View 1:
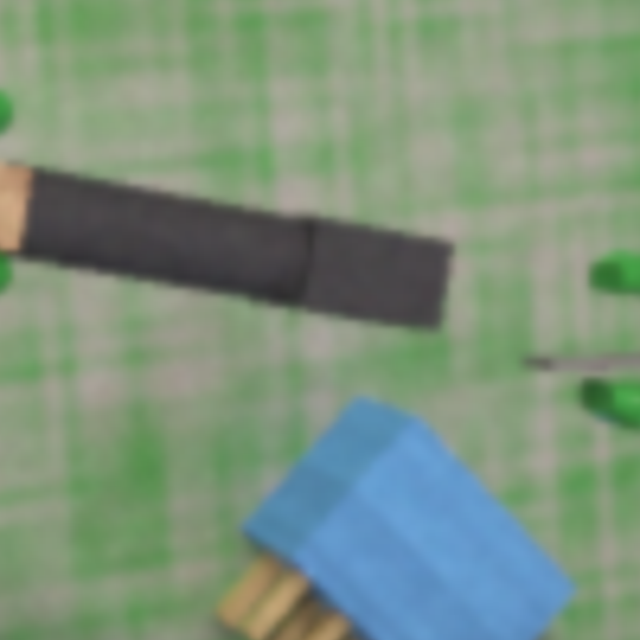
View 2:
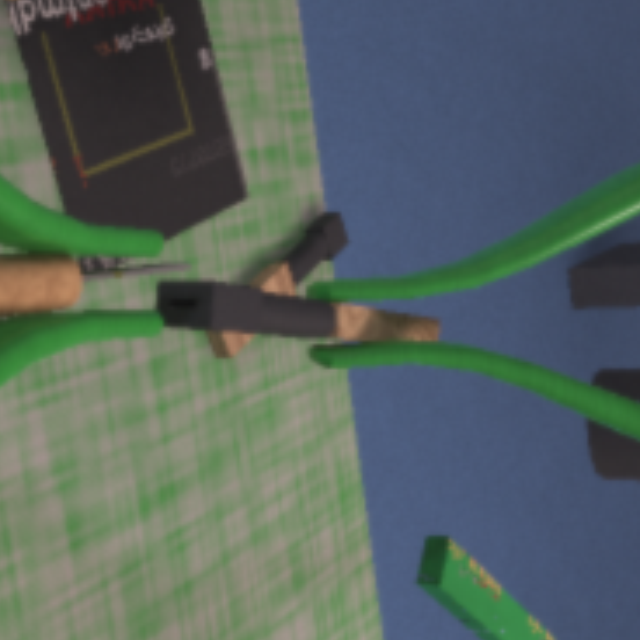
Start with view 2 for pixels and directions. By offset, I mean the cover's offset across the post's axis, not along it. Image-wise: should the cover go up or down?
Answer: Up
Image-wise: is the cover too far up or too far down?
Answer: Too far down
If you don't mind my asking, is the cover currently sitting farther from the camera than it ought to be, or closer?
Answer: farther
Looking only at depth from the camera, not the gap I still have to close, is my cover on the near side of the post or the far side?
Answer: It's on the far side.
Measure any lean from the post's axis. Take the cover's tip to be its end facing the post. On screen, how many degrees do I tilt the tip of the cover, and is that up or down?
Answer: 10°, down
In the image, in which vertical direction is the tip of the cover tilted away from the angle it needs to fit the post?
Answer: Up
